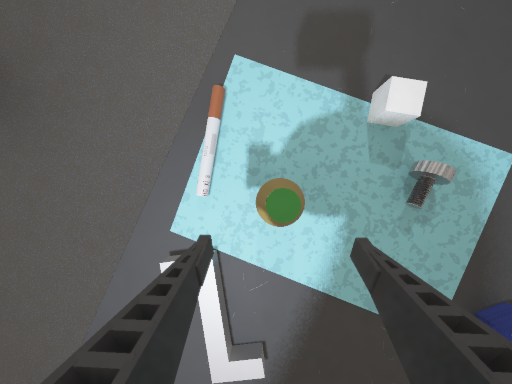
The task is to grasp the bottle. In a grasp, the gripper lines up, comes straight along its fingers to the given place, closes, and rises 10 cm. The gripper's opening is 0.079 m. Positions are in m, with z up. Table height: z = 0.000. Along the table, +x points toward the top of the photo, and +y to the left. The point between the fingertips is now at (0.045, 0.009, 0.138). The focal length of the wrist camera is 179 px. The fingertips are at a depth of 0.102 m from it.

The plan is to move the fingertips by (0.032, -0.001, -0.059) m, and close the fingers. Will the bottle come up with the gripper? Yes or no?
Yes

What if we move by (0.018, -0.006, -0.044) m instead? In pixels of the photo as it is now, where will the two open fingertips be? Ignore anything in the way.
(235, 205) and (333, 207)

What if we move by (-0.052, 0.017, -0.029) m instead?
(201, 299) and (308, 303)

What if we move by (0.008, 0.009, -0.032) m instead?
(213, 220) and (319, 221)

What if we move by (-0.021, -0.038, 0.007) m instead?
(280, 288) and (434, 293)

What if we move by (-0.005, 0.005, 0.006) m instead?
(199, 256) and (347, 259)

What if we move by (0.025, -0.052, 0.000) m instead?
(303, 201) and (449, 203)

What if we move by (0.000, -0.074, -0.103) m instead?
(302, 216) and (374, 217)

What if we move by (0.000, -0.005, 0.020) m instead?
(210, 258) and (384, 262)
